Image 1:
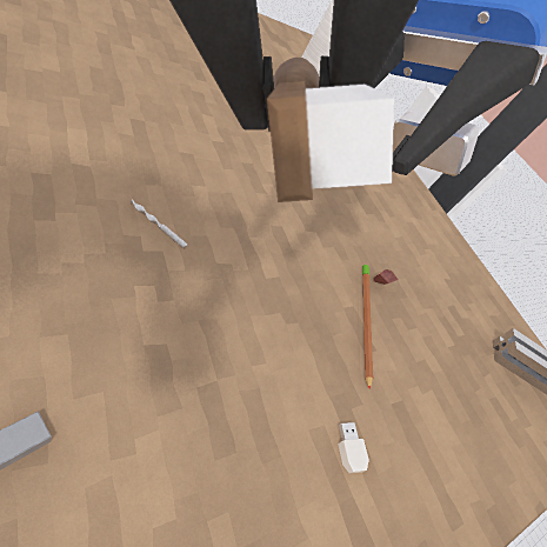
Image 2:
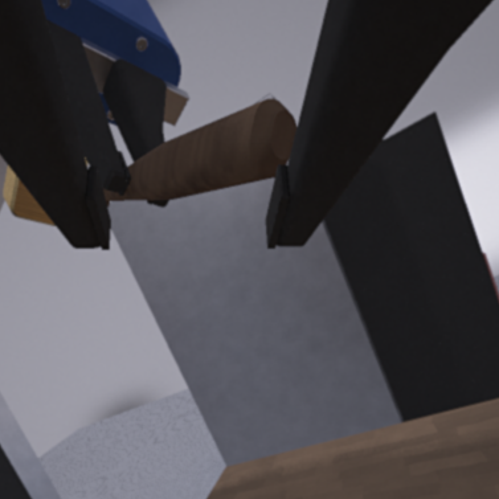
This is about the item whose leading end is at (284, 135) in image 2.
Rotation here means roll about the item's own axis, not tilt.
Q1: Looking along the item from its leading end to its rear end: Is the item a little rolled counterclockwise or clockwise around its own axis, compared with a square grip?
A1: Clockwise
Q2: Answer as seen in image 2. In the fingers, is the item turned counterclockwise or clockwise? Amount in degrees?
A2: Clockwise, 4°
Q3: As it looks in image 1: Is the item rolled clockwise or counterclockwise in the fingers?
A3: Counterclockwise
